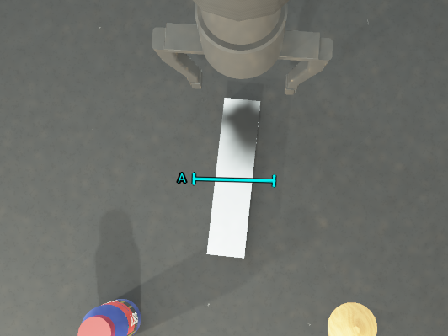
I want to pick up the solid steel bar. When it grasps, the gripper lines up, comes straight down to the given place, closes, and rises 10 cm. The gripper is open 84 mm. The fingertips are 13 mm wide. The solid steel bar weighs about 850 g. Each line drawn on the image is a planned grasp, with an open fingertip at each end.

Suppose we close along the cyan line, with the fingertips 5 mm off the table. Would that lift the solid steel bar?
Yes.
